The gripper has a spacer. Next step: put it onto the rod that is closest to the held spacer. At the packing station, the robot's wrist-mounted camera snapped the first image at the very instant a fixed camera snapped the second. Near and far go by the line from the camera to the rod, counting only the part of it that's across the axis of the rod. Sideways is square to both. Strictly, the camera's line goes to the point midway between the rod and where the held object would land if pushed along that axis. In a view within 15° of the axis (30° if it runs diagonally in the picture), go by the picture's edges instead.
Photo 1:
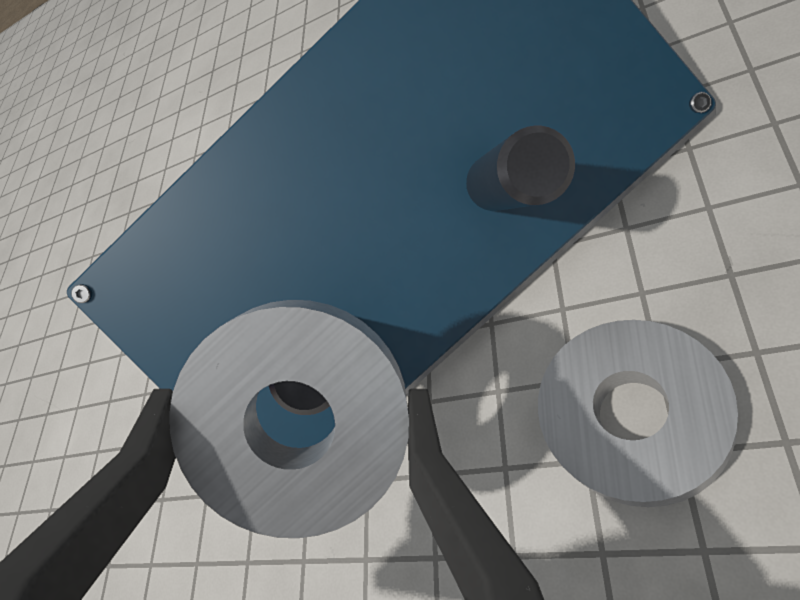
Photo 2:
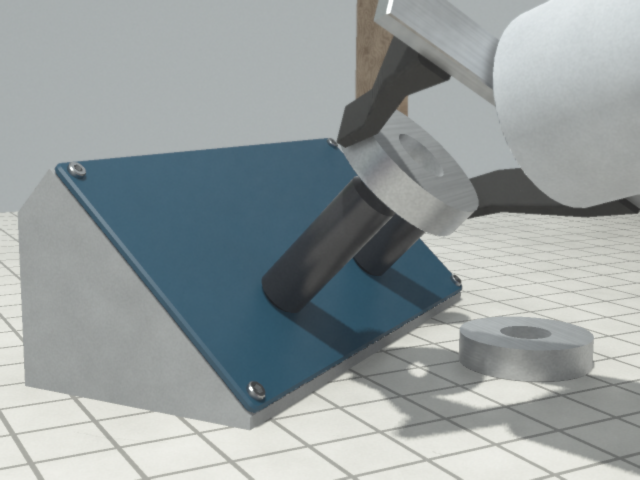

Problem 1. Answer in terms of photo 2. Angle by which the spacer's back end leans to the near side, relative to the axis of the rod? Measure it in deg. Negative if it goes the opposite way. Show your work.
If it were straight, the spacer would be seen about 71° from end-on
It's seen about 71° from end-on
Its back end leans 71 - 71 = 0°
Final answer: 0
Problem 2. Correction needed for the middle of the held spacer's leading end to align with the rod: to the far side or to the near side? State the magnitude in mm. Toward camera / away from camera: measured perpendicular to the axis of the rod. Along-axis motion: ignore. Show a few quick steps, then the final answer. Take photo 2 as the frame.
Photo 2: leading end at (397, 180), rod at (377, 192)
Photo 1: leading end at (297, 407), rod at (303, 381)
Let g be the gap along the axis, d the offset away from photo 2's camera, and s the offset to the right in photo 2
s ≈ 2.1 mm
In photo 2 it looks 7.7 mm out along the axis: 0.94 g + 0.35 d = 7.7
In photo 1 it looks 6.2 mm out along the axis: 0.3 g - 0.95 d + 0.11 s = 6.2
Solving: g = 9.4 mm, d = -3.3 mm
Final answer: 3.3 mm to the far side
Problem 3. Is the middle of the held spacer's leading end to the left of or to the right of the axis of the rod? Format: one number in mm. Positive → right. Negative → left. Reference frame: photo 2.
2.1
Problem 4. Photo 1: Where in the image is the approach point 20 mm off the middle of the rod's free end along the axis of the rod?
(290, 405)
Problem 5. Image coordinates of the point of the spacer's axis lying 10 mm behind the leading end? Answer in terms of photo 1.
(291, 421)
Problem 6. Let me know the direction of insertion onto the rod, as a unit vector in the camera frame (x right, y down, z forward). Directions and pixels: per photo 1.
[0.00, -0.11, 0.99]
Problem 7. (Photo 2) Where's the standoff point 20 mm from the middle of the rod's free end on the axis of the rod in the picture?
(415, 152)
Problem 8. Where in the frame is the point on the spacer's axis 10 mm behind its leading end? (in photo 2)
(416, 159)
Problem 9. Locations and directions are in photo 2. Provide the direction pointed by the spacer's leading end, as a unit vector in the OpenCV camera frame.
[-0.62, 0.66, 0.42]
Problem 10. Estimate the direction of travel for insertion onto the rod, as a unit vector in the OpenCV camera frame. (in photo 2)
[-0.62, 0.66, 0.42]
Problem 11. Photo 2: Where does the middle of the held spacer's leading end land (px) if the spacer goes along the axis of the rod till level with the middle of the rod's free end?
(379, 198)
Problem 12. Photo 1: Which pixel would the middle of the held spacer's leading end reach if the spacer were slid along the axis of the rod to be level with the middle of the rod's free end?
(303, 395)
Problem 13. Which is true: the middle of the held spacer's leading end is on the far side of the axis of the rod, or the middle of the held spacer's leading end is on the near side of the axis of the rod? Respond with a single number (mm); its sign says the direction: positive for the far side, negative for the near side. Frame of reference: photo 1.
3.5
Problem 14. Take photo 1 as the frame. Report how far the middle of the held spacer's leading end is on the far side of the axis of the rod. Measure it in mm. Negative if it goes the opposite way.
3.5
